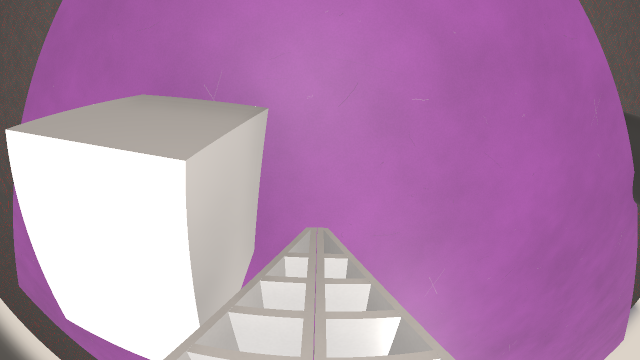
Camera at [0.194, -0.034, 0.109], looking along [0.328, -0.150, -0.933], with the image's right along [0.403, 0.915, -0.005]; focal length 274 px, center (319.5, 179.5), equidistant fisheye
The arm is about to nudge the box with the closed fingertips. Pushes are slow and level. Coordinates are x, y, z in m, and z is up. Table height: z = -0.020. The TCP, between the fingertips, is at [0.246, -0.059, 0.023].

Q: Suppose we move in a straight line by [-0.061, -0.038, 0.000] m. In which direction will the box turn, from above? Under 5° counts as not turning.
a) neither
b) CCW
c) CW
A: b
